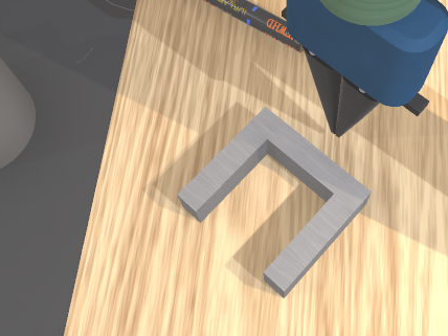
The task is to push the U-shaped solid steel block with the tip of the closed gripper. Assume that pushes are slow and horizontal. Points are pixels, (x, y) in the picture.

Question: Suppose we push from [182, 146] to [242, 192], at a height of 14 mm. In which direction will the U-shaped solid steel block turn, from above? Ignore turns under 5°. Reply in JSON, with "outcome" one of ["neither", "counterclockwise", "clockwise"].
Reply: {"outcome": "counterclockwise"}

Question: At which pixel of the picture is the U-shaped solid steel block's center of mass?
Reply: [282, 190]

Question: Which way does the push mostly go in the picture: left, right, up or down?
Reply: right
